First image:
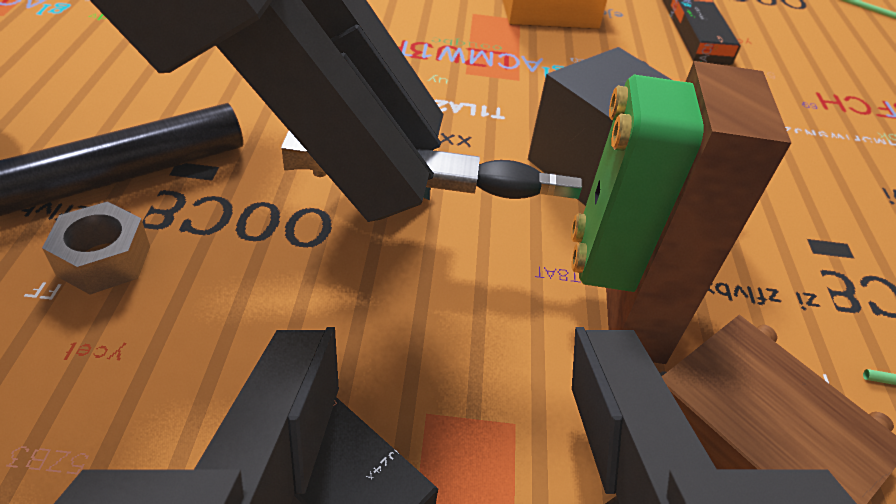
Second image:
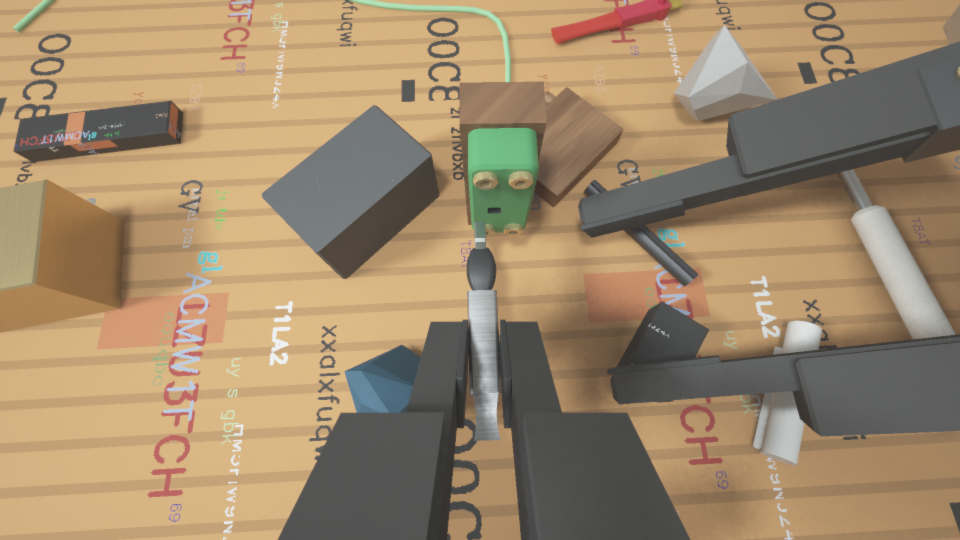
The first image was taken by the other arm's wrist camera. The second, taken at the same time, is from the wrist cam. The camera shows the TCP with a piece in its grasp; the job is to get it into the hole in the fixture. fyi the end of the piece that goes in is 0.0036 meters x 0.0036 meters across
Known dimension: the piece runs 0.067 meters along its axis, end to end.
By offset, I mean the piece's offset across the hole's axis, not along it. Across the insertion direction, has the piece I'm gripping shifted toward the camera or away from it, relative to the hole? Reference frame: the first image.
It has shifted away from the camera.
